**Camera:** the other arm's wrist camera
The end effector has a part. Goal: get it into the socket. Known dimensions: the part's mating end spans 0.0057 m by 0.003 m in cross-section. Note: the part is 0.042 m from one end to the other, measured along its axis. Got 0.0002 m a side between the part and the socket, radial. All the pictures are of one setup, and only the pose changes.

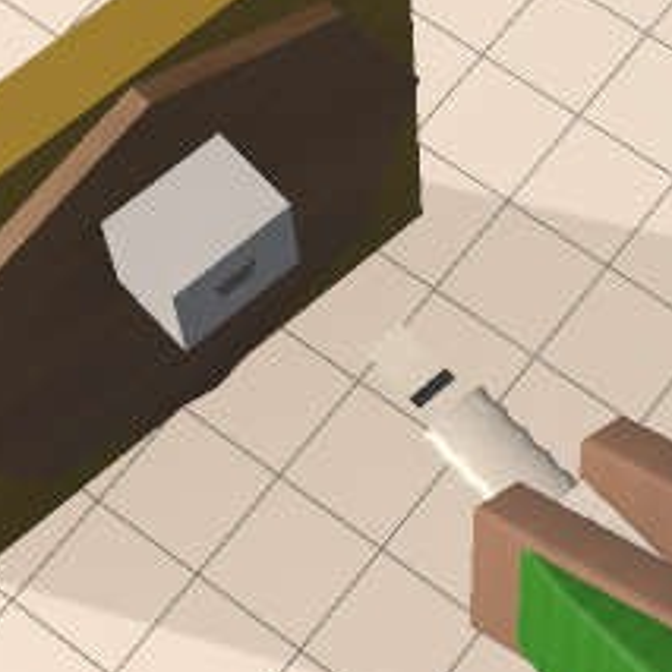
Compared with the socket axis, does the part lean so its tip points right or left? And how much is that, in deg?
0°
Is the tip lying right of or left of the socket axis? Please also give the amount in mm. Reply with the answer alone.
7.0 mm right
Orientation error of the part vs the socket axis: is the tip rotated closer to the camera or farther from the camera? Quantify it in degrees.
0°
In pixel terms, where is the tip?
(382, 342)
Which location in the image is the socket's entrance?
(237, 279)
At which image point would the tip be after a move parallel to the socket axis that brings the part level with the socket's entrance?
(284, 243)
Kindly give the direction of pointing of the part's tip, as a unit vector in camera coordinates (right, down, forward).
[-0.67, -0.65, 0.36]

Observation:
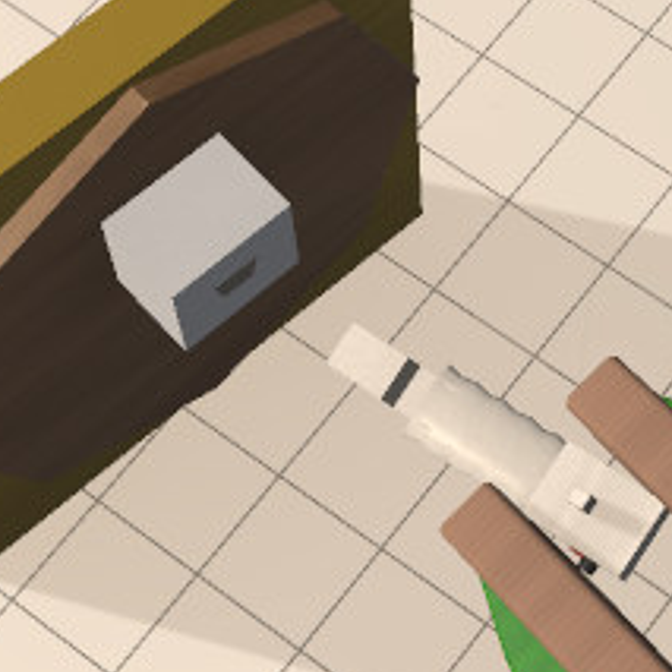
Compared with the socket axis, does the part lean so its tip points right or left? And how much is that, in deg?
12° left
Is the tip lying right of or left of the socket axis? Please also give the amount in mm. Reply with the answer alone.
3.4 mm right
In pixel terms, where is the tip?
(343, 345)
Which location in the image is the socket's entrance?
(237, 279)
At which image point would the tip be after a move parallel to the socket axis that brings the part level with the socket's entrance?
(253, 253)
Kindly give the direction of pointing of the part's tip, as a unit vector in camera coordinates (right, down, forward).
[-0.80, -0.50, 0.32]

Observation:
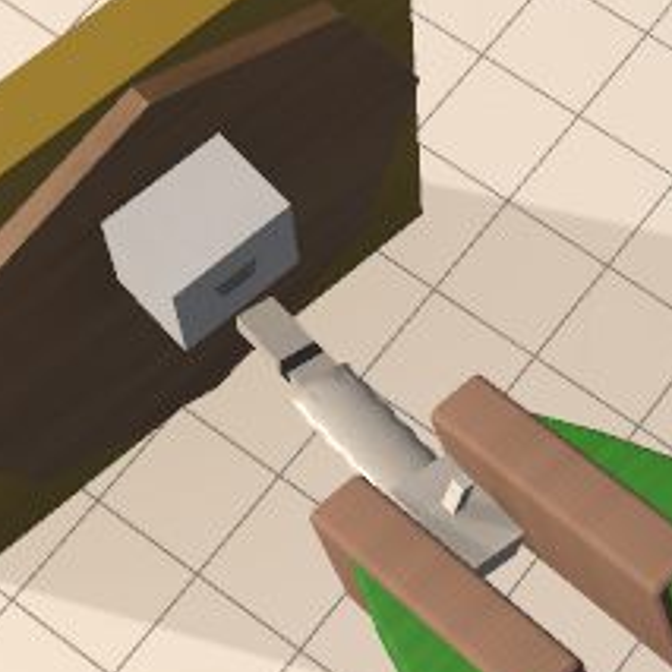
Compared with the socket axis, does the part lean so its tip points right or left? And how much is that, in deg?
0°
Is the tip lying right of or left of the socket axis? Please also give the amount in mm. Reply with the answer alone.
1.7 mm left
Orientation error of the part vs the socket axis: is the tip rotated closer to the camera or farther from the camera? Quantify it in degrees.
0°
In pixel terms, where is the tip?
(251, 313)
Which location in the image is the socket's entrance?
(237, 279)
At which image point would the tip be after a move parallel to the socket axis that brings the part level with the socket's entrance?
(228, 290)
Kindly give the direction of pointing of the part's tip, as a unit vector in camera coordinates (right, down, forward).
[-0.67, -0.65, 0.36]

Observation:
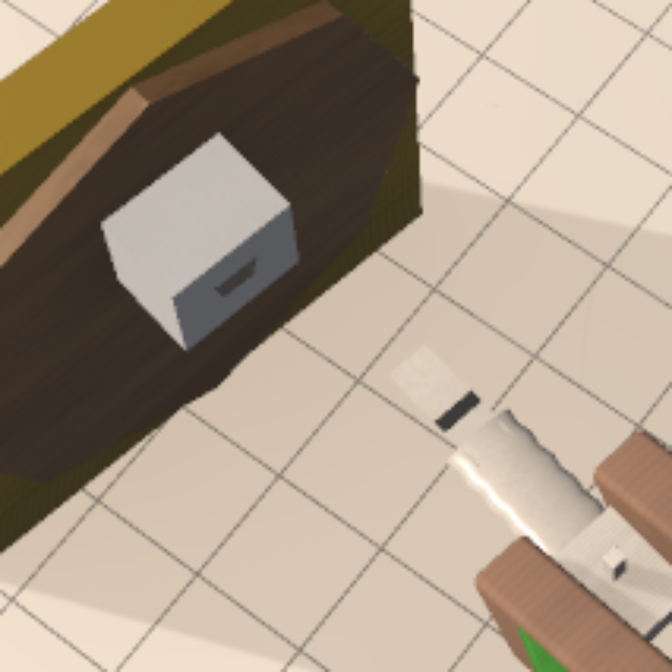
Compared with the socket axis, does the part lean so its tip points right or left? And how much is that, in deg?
0°
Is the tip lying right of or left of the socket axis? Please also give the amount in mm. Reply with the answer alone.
7.3 mm right
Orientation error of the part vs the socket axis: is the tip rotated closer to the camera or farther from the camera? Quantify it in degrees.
0°
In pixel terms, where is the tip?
(407, 364)
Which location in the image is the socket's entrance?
(237, 279)
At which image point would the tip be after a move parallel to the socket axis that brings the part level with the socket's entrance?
(280, 235)
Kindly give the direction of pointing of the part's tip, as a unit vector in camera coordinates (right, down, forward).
[-0.66, -0.66, 0.36]

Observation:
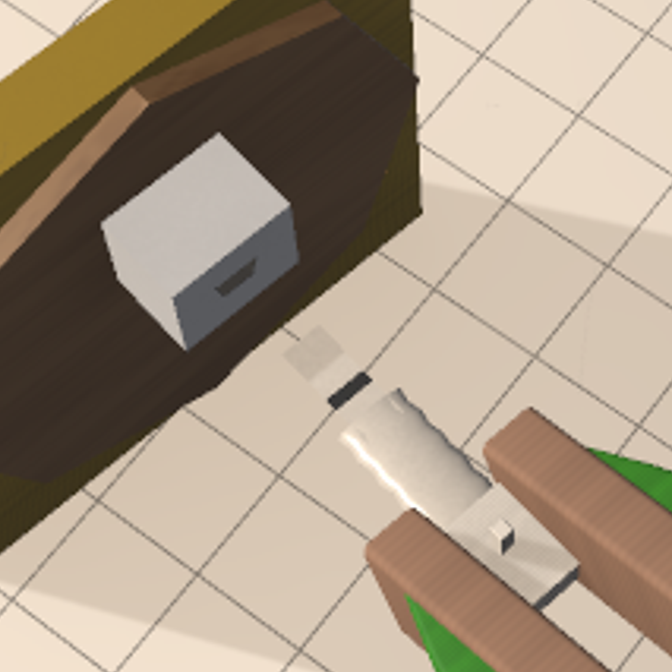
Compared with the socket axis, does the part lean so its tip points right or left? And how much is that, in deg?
0°
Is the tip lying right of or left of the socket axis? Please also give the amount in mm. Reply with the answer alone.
0.0 mm
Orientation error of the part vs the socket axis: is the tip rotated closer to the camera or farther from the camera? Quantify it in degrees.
0°
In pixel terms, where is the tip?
(300, 344)
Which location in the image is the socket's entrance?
(237, 279)
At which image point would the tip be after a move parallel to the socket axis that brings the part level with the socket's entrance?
(237, 279)
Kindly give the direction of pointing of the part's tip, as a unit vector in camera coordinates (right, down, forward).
[-0.67, -0.65, 0.36]

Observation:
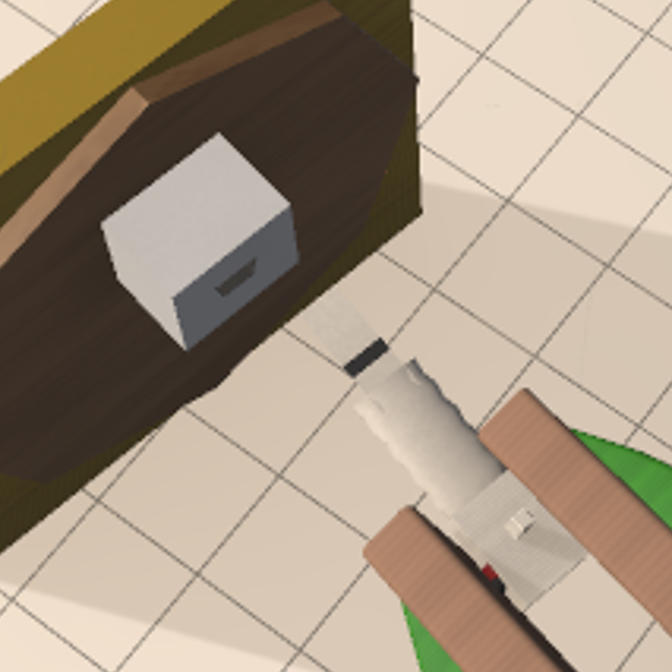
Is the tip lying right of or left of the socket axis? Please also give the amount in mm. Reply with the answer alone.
4.5 mm right
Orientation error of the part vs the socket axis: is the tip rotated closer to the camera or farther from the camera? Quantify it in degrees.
12° closer
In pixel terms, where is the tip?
(316, 304)
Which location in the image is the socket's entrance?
(237, 279)
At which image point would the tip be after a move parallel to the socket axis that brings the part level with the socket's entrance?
(254, 241)
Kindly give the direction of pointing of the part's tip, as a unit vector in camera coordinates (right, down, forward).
[-0.65, -0.74, 0.17]

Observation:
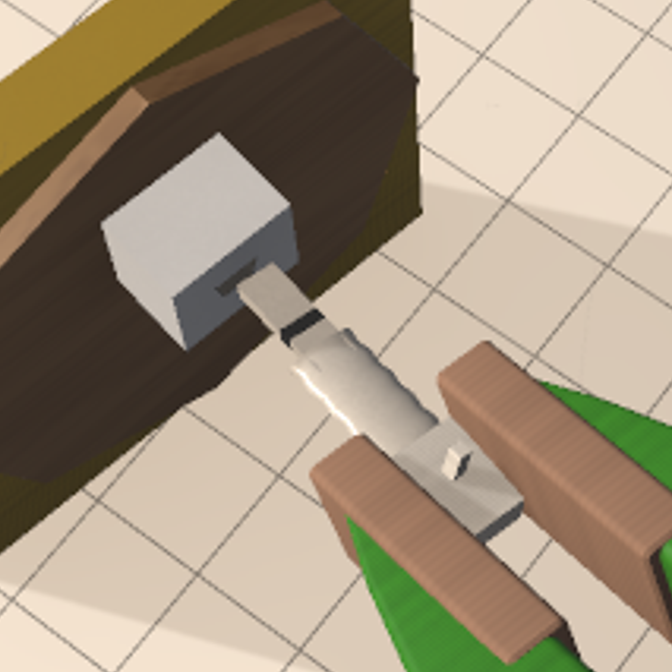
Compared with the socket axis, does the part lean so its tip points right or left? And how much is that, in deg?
0°
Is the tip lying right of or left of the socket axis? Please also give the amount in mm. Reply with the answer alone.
1.1 mm right
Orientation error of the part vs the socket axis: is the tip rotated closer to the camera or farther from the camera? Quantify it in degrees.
0°
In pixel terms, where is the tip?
(252, 281)
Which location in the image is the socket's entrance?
(237, 279)
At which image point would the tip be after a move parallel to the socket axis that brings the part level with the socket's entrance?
(243, 271)
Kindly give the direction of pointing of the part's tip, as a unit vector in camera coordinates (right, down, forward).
[-0.67, -0.65, 0.36]

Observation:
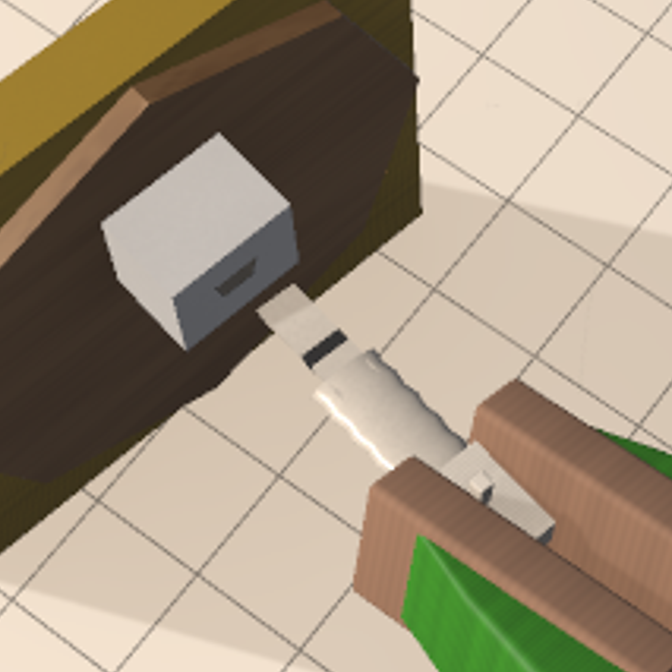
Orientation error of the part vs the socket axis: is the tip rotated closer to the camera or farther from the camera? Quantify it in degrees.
0°
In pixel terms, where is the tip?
(275, 302)
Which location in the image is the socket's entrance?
(237, 279)
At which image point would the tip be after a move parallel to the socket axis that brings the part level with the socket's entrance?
(235, 261)
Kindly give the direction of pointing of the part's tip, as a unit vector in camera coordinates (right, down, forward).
[-0.67, -0.65, 0.36]
